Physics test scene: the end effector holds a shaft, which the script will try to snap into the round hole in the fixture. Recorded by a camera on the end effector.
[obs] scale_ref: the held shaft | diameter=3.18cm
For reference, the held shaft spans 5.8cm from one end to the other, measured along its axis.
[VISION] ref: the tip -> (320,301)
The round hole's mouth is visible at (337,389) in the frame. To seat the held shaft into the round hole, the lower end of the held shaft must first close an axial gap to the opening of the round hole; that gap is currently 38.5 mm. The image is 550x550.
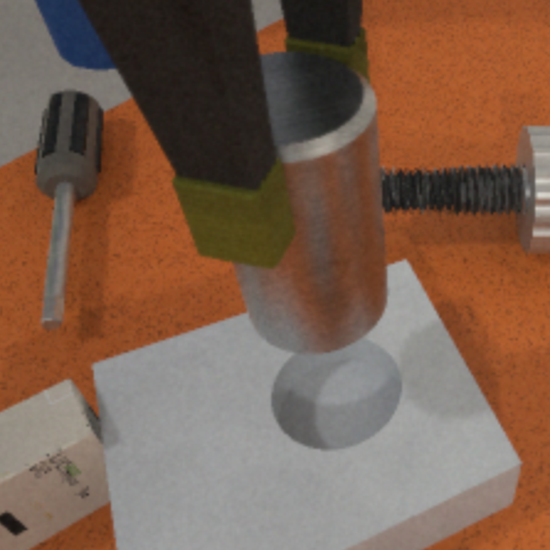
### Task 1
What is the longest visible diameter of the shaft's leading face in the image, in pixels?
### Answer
122 px
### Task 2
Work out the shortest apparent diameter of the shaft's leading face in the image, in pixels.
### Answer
92 px
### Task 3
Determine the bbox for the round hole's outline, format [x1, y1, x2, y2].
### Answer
[271, 335, 401, 449]
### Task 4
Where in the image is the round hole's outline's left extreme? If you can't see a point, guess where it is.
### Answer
(271,404)
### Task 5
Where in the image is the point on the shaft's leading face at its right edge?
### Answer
(378,289)
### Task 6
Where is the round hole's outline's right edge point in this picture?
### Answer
(400,374)
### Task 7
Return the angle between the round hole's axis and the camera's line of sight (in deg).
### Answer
31 degrees
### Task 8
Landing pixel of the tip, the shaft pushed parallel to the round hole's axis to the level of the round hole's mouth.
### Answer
(336,386)
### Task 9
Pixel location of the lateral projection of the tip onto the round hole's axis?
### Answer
(321,303)
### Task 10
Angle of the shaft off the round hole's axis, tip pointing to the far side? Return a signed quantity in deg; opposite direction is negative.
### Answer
0
